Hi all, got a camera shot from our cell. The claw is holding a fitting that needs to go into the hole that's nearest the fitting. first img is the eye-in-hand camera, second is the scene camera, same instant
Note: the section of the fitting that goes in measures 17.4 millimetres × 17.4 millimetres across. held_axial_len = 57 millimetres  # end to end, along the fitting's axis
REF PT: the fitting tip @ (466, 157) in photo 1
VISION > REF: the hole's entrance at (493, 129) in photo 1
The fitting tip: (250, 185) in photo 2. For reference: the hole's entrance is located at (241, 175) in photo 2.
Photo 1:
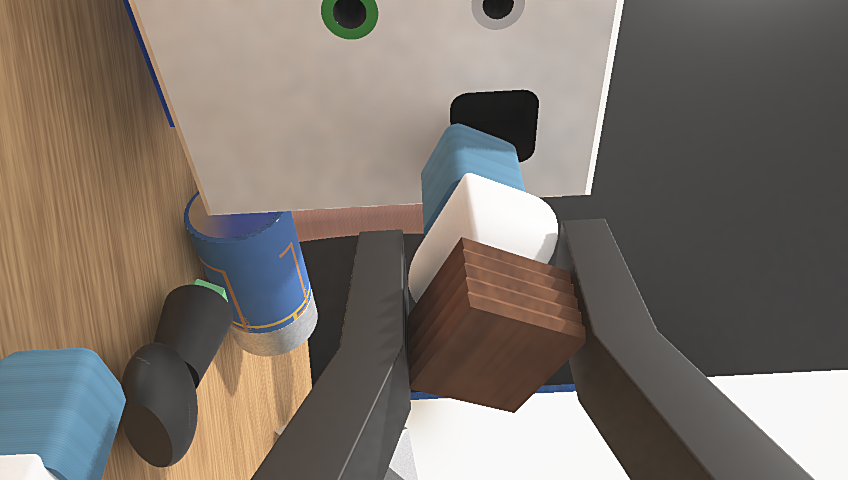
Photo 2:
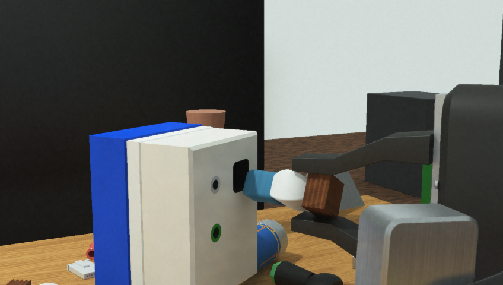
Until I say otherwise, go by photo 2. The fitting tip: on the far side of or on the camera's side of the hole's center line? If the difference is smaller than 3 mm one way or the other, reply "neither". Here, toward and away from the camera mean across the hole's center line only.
Far side
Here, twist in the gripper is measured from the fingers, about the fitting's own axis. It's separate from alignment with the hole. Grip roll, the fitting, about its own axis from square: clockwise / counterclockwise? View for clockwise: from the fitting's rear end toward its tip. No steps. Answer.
Clockwise
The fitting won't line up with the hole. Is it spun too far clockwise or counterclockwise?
It's spun 27.2° too far clockwise.
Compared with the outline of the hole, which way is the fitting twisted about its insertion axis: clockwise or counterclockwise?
It's twisted clockwise.
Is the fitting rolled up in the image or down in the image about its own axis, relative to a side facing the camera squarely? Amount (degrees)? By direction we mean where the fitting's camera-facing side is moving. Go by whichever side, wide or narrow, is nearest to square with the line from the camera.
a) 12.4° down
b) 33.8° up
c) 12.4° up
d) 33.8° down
c
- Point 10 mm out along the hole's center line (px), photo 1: (498, 155)
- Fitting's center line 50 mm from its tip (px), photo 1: (489, 329)
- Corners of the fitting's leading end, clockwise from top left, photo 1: (452, 120), (511, 143), (480, 190), (423, 170)
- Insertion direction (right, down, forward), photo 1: [-0.03, -0.69, 0.72]
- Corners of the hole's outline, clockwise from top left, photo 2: (232, 162), (249, 157), (249, 187), (233, 194)
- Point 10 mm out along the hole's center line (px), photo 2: (254, 177)
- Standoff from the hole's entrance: 4 mm
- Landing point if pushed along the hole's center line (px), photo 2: (244, 184)
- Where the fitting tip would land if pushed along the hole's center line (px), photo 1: (465, 146)
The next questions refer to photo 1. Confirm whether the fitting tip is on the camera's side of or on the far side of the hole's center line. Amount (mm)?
Far side, 3 mm
